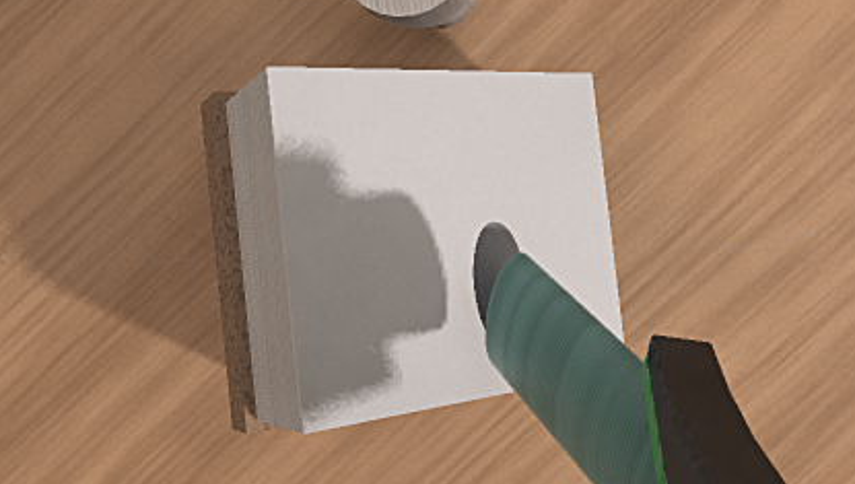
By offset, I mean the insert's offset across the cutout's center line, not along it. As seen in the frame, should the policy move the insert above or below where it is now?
Above
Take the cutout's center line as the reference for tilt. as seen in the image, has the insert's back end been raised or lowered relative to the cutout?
it's been lowered.
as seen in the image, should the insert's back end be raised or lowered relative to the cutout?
it should be raised.
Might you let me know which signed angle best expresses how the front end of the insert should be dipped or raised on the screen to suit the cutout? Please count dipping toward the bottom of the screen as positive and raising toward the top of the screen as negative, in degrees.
+29.9°
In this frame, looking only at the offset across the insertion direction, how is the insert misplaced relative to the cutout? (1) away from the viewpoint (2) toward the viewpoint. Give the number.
2
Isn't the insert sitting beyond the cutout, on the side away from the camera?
No
